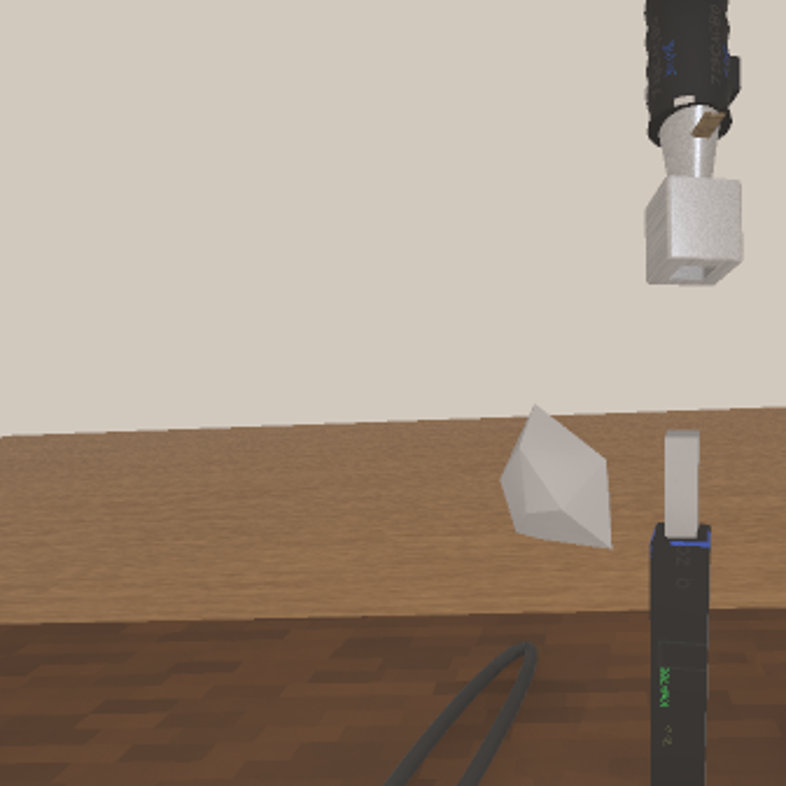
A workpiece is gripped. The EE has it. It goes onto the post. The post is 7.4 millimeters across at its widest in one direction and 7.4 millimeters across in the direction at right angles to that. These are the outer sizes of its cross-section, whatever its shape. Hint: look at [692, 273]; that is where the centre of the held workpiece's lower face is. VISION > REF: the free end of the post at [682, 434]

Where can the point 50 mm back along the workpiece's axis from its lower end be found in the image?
[686, 30]

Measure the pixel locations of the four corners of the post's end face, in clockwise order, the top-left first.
[667, 430], [699, 430], [698, 437], [664, 437]

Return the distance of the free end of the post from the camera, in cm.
14.9 cm

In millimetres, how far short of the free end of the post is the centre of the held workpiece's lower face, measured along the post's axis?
34.1 mm

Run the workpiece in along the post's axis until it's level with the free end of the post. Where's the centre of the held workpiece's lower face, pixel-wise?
[690, 434]

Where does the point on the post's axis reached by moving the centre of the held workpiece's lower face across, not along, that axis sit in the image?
[683, 273]

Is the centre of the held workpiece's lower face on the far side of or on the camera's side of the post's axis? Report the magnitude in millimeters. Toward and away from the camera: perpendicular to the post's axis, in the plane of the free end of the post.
Unclear from this view: somewhere between 4.0 mm to the camera's side and 7.0 mm to the far side. A closer look or another angle would help.

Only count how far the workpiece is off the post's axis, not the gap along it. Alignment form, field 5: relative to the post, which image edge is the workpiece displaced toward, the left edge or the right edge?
Right edge

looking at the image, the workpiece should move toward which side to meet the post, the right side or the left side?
the left side

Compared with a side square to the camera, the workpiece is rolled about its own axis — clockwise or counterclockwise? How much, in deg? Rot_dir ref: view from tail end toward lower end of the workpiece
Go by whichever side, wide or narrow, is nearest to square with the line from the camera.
counterclockwise, 21.0°

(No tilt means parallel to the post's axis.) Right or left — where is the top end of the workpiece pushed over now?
It is pushed over to the left.

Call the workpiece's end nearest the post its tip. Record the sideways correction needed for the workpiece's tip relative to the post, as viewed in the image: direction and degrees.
Left, 2.1°

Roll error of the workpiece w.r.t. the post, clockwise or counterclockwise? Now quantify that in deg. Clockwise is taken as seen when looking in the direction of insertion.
counterclockwise, 23.5°

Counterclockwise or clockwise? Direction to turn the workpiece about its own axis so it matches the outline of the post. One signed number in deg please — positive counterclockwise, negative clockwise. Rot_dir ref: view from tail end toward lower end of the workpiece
-23.5

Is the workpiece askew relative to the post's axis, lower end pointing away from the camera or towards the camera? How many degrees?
towards, 17.0°

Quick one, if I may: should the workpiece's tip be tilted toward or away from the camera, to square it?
Away
